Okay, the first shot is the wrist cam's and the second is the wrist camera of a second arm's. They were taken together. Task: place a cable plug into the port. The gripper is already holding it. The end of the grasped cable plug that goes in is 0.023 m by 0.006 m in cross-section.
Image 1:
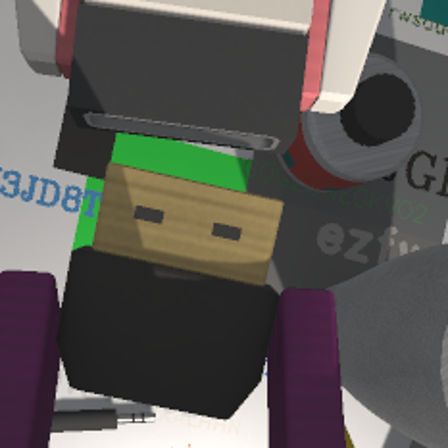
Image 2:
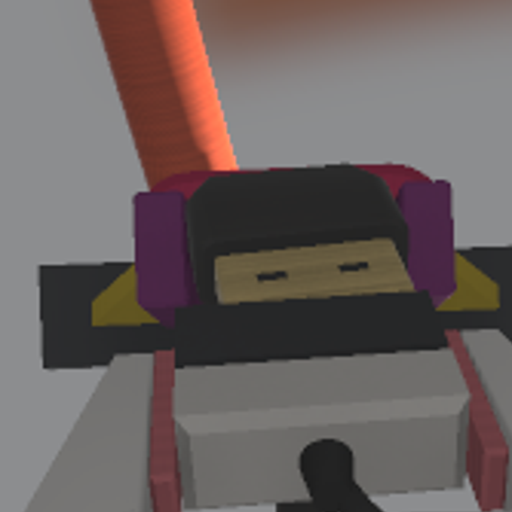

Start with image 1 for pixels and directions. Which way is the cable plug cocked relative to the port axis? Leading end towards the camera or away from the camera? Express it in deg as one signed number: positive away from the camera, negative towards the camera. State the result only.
-8
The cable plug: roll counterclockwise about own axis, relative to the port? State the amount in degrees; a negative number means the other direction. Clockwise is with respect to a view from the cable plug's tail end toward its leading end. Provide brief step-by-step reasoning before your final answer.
Across its leading end, its midline runs from (109, 162) to (282, 201)
Matched to the port, that would run from (109, 162) to (282, 201)
So it's rolled about 0°
Answer: 0
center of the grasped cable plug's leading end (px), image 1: (196, 181)
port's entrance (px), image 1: (182, 131)
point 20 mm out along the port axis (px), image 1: (164, 285)
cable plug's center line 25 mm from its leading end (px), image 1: (157, 365)
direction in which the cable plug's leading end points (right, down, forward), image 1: [0.21, -0.96, -0.17]
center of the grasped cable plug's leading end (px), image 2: (321, 316)
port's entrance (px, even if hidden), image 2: (304, 342)
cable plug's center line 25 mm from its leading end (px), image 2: (286, 212)
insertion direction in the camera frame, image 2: [0.11, 0.55, -0.83]
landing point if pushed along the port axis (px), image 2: (327, 341)
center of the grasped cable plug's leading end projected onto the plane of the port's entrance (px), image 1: (202, 134)
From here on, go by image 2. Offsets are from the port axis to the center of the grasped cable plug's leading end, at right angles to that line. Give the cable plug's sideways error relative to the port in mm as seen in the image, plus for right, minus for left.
+2.6 mm
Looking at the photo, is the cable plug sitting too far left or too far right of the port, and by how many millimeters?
Too far right, 2.6 mm
